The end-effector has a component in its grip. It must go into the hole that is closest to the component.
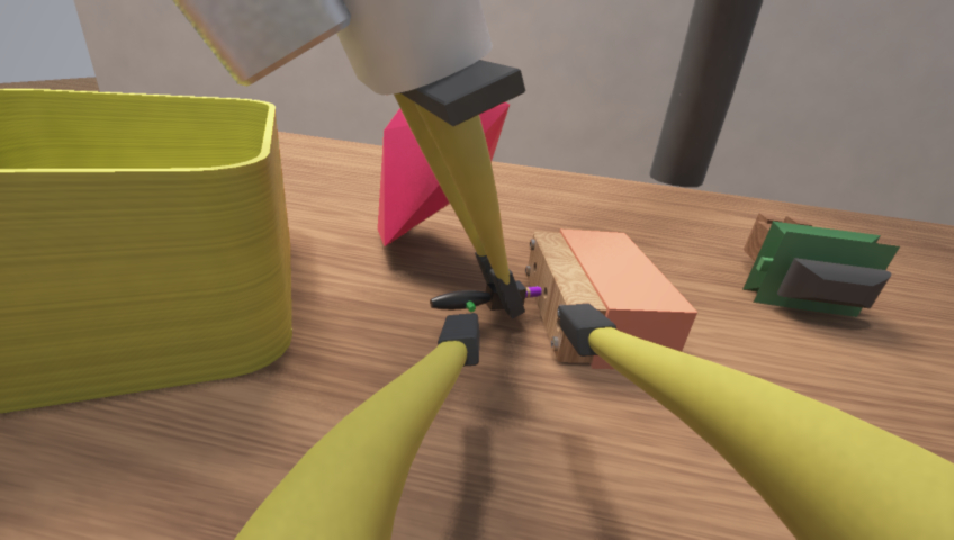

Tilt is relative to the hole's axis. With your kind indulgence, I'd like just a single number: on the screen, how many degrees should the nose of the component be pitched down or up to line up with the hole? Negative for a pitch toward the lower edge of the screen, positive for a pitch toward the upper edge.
-8°
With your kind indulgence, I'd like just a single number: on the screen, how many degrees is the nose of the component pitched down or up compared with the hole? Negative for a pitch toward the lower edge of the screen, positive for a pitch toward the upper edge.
+8°
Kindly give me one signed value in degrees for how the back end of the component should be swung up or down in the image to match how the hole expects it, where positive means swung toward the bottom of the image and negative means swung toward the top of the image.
-8°
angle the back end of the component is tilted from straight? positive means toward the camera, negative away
+16°
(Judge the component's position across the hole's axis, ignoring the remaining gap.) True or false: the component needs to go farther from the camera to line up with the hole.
False
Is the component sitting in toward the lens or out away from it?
out
